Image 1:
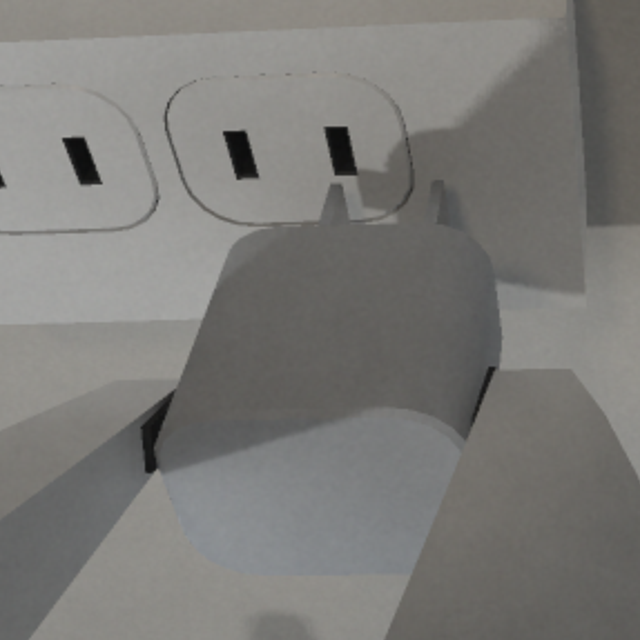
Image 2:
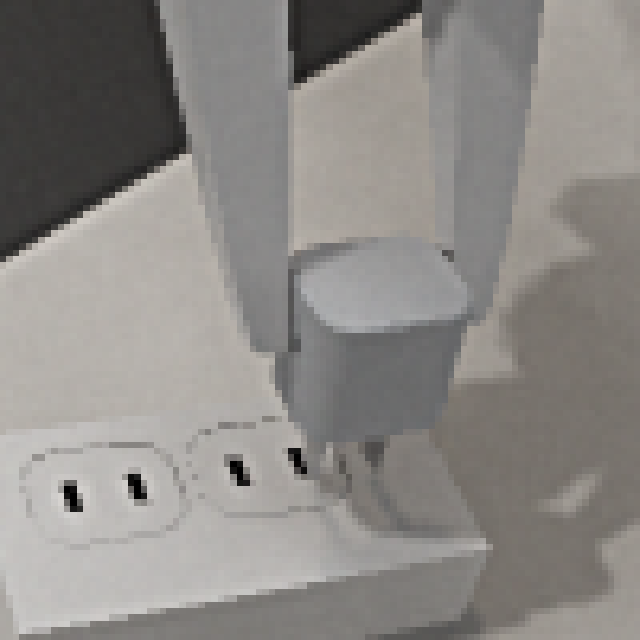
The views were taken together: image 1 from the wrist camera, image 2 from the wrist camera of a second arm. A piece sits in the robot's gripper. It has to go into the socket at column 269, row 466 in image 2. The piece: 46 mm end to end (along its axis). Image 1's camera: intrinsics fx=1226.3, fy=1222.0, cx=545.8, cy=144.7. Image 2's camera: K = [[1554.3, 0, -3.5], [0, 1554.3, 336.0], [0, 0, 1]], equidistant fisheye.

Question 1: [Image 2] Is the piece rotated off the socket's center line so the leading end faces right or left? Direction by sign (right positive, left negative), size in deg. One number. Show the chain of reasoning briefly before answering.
Leading end at (339, 465)
30 mm back along its center line: (367, 349)
If it were straight, that would be at (370, 353)
The difference has a component of 4.4 px left
At about 5.52 px/mm, that's 4.4 / 5.52 = 0.8 mm
Its tail end leans asin(0.8 / 30) = 2° that way, so its leading end points right
Answer: 2

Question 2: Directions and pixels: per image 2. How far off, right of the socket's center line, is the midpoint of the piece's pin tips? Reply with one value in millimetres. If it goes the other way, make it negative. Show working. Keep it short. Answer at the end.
Leading end at (339, 465), socket at (269, 466)
Gap along the axis ≈ 3.4 mm
Pushed straight in, it lands at (336, 477)
Its miss has a component of 68.0 px right
Scale that way ≈ 5.12 px/mm
Offset = 68.0 / 5.12 = 13.3 mm
Answer: 13.3

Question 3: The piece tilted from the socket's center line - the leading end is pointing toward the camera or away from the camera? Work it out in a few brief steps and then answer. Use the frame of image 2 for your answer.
If it were straight, the piece would be seen about 44° from end-on
It's seen about 46° from end-on
Its tail end leans 46 - 44 = 2° away from the camera, so its leading end points toward the camera
Answer: Toward
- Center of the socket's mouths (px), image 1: (291, 153)
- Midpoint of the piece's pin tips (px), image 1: (390, 200)
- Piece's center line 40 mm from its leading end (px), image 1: (333, 451)
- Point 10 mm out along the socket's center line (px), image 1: (274, 205)
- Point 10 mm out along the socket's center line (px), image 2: (277, 431)
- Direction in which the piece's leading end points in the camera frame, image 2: [-0.02, 0.75, 0.66]
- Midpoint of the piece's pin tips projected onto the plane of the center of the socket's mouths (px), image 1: (394, 182)

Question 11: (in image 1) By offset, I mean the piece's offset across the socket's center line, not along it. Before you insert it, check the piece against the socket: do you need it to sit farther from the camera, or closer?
Closer

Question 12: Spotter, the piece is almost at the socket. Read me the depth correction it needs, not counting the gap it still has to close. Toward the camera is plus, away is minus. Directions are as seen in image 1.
+0.7 mm
